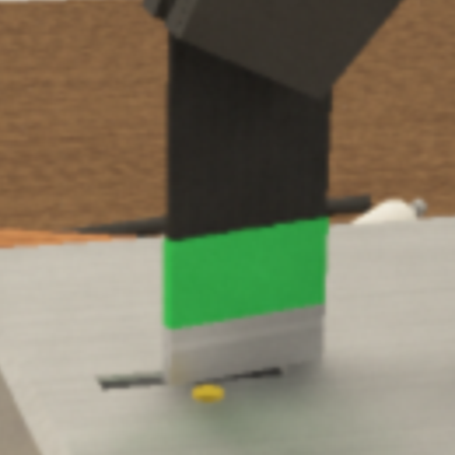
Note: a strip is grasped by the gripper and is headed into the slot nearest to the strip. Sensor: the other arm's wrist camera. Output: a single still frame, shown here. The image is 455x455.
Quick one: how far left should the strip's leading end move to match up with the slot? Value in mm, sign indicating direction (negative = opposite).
3.4
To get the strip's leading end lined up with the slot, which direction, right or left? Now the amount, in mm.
left, 3.4 mm
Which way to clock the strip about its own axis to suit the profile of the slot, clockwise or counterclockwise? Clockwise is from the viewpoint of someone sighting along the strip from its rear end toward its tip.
clockwise
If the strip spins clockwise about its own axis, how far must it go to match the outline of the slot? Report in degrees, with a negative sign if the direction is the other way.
14
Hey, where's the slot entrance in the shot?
(193, 375)
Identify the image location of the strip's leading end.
(243, 370)
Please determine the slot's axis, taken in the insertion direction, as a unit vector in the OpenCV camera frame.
[0.02, 0.90, 0.44]
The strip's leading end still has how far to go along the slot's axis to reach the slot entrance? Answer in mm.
0.1 mm
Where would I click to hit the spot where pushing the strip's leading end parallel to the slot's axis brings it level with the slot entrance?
(243, 372)
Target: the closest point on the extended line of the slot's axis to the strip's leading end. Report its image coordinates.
(193, 373)
